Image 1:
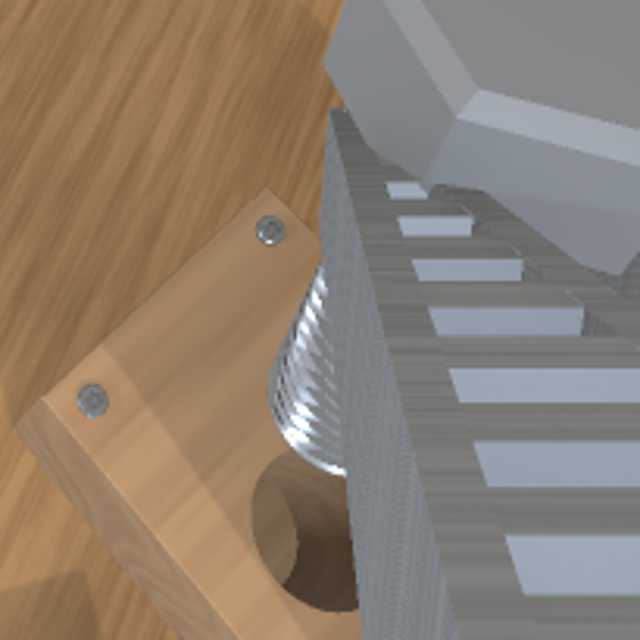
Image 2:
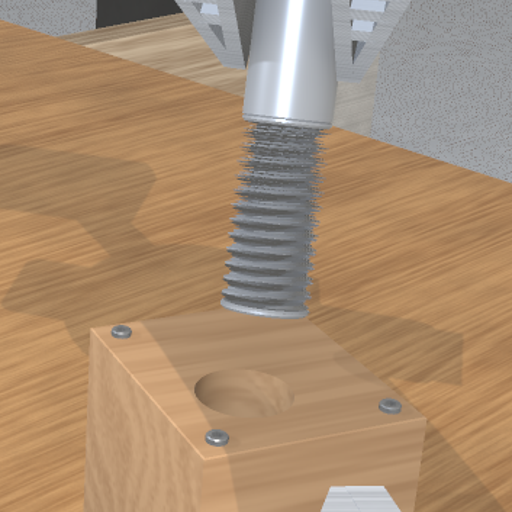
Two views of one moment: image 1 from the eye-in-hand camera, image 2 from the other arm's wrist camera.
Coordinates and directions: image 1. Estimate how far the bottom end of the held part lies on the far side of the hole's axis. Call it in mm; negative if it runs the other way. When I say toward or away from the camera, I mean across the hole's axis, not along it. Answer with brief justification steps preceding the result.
Image 1: leading end at [336, 408], hole at [324, 526]
Image 2: leading end at [263, 310], hole at [244, 392]
Let g be the gap along the axis, d the offset away from image 1's camera, and s the offset downward in image 1
s ≈ -14.3 mm
In image 1 it looks 4.9 mm out along the axis: 0.31 g + 0.95 d + 0.11 s = 4.9
In image 2 it looks 18.1 mm out along the axis: 0.88 g - 0.48 s = 18.1
Solving: g = 12.8 mm, d = 2.6 mm
Answer: +2.6
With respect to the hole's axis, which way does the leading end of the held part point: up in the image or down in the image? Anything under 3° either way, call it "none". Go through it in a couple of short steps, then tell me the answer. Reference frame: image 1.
Leading end at [336, 408]
50 mm back along its center line: [445, 220]
If it were straight, that would be at [493, 356]
The difference has a component of 147.2 px up in the image
At about 10.19 px/mm, that's 147.2 / 10.19 = 14.4 mm
Its rear end leans asin(14.4 / 50) = 17° that way, so its leading end points down in the image
Answer: Down
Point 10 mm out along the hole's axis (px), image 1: [347, 525]
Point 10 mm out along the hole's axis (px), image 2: [247, 350]
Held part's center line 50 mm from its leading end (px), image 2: [292, 81]
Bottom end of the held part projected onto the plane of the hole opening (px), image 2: [259, 363]
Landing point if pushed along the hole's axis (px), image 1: [308, 417]
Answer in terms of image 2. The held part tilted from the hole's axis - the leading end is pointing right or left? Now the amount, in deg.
Left, 2°
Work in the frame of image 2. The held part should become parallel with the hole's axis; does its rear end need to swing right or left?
Left
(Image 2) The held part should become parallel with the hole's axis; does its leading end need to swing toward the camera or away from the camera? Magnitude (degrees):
Away, 17°
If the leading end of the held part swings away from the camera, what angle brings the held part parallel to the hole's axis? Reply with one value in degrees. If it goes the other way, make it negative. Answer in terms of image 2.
+17
